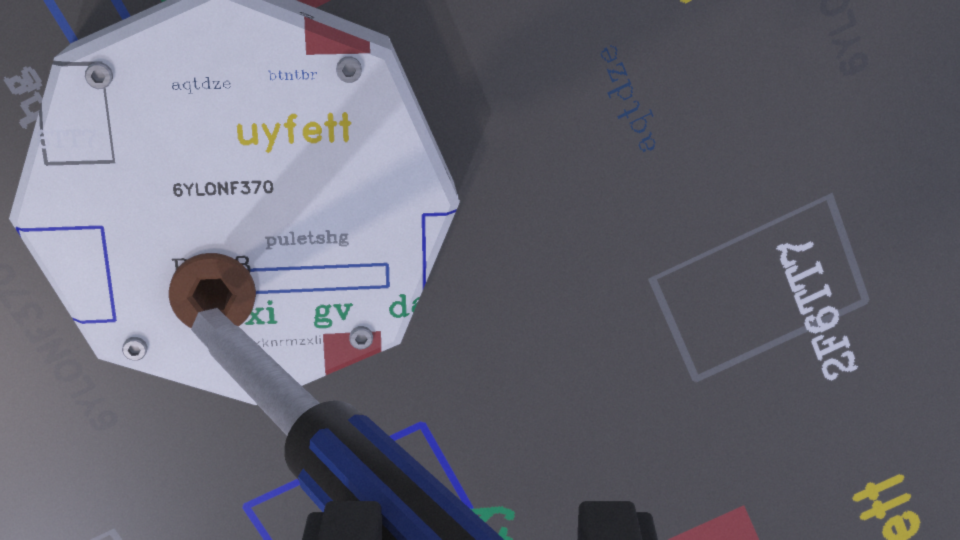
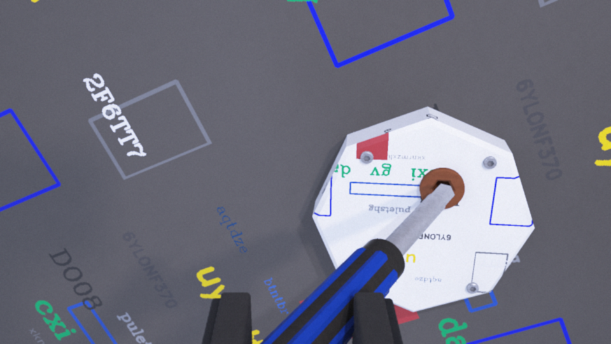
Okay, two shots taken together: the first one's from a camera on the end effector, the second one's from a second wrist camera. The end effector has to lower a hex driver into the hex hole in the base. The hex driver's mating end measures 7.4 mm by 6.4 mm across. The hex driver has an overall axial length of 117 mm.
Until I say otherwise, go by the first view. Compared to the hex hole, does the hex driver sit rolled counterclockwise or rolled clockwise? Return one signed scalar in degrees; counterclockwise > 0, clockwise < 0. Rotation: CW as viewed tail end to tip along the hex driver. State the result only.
0
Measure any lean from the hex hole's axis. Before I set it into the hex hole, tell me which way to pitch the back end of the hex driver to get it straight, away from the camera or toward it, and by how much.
Away from the camera by 10°
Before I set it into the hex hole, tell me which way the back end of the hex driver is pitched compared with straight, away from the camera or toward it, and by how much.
Toward the camera by 10°
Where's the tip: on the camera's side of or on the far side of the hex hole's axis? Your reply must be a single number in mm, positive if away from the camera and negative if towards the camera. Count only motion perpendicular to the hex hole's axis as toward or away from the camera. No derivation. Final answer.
2.6
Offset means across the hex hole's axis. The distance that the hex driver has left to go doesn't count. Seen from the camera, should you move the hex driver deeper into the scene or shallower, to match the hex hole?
Shallower
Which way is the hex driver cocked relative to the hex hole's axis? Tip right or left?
left
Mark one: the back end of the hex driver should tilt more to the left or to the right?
left
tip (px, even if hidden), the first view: (208, 324)
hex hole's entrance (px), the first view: (211, 296)
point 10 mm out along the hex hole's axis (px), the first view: (206, 317)
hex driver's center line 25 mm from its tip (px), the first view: (257, 373)
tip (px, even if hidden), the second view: (445, 192)
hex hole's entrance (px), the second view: (442, 190)
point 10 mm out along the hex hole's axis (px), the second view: (445, 201)
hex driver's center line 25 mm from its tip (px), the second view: (419, 220)
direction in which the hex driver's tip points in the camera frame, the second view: [0.54, -0.35, 0.77]
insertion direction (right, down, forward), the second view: [0.11, -0.40, 0.91]
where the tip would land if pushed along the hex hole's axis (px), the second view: (443, 183)
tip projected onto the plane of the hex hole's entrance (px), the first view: (212, 308)
